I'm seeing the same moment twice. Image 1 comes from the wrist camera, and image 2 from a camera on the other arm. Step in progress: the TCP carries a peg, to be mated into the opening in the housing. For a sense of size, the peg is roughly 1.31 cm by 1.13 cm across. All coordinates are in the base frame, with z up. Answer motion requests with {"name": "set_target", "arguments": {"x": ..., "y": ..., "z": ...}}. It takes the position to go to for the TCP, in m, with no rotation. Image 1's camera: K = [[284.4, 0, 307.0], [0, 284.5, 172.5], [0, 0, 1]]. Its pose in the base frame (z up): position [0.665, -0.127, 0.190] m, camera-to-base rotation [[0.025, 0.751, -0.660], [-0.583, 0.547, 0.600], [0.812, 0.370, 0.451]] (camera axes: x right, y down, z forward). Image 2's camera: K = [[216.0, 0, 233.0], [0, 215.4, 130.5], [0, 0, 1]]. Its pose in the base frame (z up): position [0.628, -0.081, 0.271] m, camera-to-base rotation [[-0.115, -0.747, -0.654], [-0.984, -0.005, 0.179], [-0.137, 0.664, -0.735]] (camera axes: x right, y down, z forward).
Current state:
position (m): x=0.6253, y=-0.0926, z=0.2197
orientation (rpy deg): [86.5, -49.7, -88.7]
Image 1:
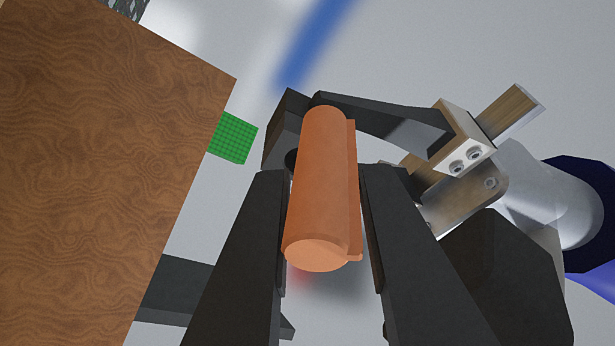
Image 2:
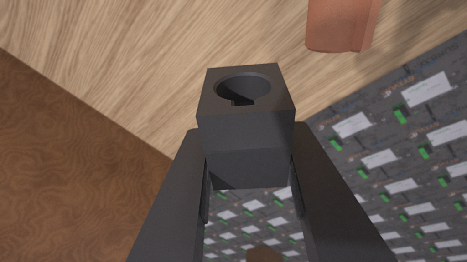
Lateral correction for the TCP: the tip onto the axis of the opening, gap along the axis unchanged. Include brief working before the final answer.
Now at x=0.6253, y=-0.0926, z=0.2197
Move by x=0.0007, y=0.0189, z=0.0066
x: 0.6253 + 0.0007 = 0.6260
y: -0.0926 + 0.0189 = -0.0737
z: 0.2197 + 0.0066 = 0.2263
Answer: {"name": "set_target", "arguments": {"x": 0.6260, "y": -0.0737, "z": 0.2263}}
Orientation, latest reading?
[86.5, -49.7, -88.7]
